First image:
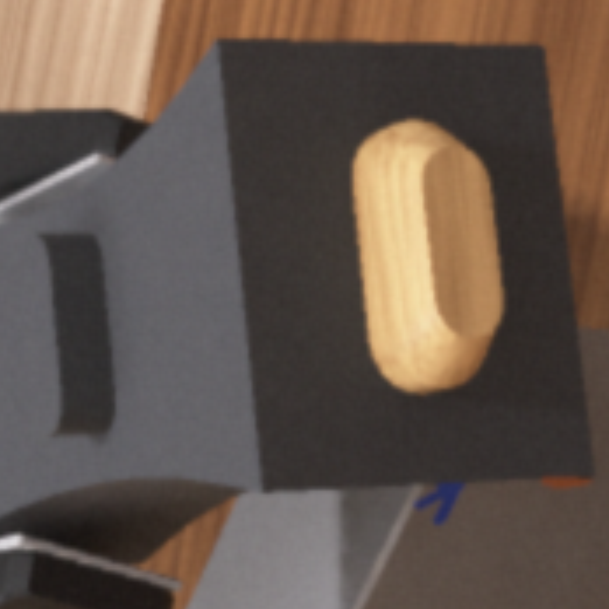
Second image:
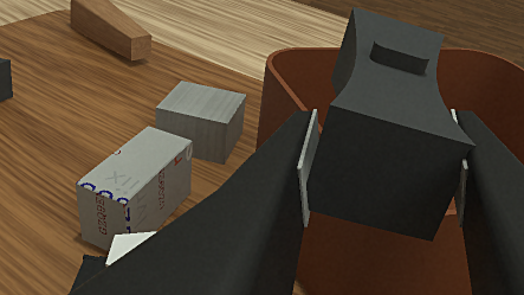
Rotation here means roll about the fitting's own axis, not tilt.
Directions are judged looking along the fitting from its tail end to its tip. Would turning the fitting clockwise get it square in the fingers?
no
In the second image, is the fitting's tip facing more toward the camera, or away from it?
away
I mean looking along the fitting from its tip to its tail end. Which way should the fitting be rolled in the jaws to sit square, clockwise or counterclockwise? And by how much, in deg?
clockwise, 18 deg
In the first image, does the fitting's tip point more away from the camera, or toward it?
toward
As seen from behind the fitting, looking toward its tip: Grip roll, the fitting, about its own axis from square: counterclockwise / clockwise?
clockwise
